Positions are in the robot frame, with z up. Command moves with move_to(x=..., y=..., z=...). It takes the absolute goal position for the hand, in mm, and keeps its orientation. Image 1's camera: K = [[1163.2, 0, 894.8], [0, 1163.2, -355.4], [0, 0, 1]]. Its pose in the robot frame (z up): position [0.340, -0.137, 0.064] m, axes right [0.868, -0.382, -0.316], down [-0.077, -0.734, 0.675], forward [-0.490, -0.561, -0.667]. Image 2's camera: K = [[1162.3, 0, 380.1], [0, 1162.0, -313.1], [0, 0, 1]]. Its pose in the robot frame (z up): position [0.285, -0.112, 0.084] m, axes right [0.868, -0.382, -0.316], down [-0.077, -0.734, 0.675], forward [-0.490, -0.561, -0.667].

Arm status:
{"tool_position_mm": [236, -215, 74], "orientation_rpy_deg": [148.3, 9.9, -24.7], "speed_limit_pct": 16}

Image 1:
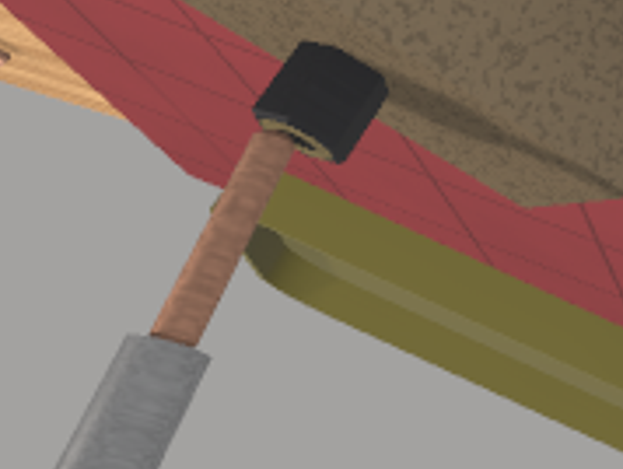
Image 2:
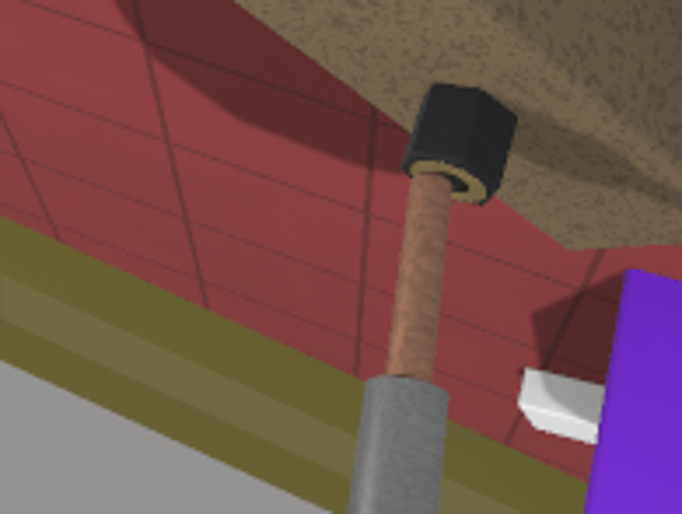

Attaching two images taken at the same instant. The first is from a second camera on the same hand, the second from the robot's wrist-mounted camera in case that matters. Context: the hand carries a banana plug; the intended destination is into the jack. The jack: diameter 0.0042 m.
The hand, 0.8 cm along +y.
move_to(x=236, y=-207, z=74)
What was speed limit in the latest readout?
16%
